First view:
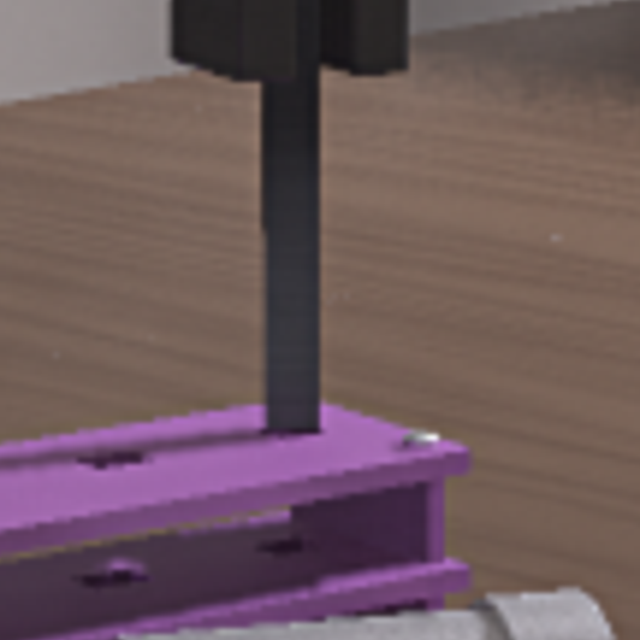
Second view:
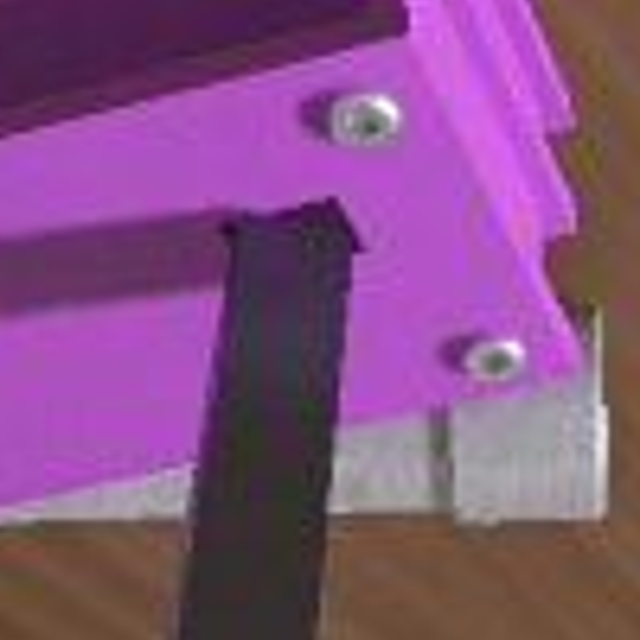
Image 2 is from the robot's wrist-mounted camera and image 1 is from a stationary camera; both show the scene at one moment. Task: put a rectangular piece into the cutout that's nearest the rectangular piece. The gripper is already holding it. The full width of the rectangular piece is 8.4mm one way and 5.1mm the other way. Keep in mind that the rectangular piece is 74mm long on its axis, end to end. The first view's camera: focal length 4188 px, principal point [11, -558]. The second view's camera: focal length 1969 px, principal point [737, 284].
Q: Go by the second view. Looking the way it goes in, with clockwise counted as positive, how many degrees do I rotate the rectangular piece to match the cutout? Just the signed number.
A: -37.6
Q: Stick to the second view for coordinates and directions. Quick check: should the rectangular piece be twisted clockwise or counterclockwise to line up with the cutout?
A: counterclockwise
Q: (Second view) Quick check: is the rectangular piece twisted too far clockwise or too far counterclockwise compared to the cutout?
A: clockwise
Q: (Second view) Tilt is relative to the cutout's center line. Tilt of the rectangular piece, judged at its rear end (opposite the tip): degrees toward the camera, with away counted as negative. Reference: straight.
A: 2.3°
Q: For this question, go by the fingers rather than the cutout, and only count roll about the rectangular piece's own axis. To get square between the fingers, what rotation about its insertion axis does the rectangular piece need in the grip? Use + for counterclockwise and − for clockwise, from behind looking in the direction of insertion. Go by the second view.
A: 25.4°
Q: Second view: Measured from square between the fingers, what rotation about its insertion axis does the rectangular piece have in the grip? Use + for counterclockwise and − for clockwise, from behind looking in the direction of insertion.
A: -25.4°
